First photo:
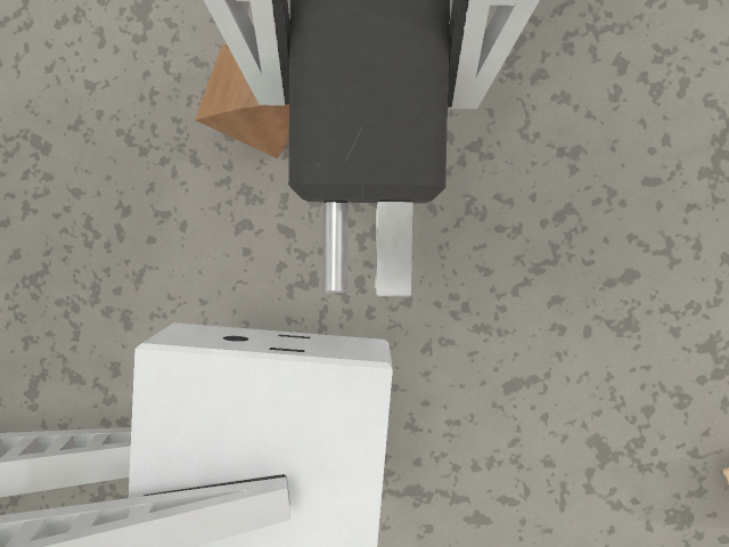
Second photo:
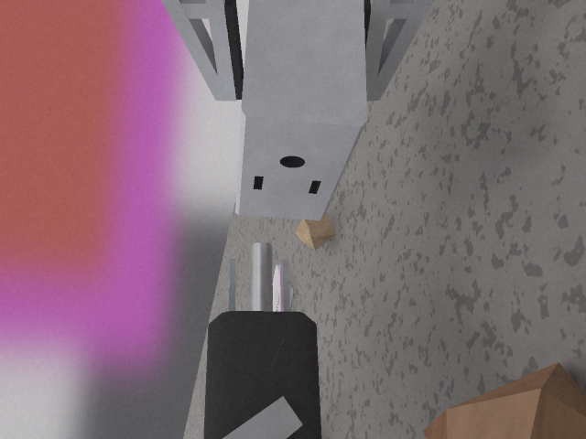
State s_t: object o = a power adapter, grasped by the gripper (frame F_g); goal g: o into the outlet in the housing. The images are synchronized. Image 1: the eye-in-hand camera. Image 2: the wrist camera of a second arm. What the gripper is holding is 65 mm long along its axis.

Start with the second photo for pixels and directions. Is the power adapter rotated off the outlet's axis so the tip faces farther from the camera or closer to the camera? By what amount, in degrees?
farther, 3.5°

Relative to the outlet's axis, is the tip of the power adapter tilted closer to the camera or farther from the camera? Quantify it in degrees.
farther, 3.5°

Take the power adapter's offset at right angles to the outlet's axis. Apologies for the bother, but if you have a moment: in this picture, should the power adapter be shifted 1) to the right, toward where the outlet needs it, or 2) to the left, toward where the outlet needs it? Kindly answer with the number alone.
1

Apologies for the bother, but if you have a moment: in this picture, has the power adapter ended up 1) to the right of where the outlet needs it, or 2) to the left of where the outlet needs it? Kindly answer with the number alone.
2

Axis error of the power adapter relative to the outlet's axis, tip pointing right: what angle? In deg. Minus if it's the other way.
-2.9

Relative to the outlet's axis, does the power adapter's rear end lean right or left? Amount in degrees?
right, 2.9°

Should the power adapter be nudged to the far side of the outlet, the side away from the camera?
No
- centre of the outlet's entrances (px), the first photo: (265,340)
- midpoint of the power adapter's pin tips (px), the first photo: (365,292)
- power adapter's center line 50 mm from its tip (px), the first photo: (369,26)
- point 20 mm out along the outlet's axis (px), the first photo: (271,241)
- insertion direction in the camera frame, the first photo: [-0.08, 0.99, 0.11]
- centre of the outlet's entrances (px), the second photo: (289,174)
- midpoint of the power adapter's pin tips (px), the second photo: (260,254)
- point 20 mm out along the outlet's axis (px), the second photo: (286,263)
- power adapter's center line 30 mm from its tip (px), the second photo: (260,383)
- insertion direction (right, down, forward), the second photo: [0.02, -0.92, 0.38]
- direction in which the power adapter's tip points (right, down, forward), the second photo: [-0.03, -0.90, 0.43]
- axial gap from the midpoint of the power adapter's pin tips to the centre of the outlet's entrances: 11.9 mm
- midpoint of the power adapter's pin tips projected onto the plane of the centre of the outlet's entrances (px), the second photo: (262,208)
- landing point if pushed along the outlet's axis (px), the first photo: (360,353)

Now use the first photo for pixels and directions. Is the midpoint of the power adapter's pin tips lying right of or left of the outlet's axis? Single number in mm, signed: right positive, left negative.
18.8

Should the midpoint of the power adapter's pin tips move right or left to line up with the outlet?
left
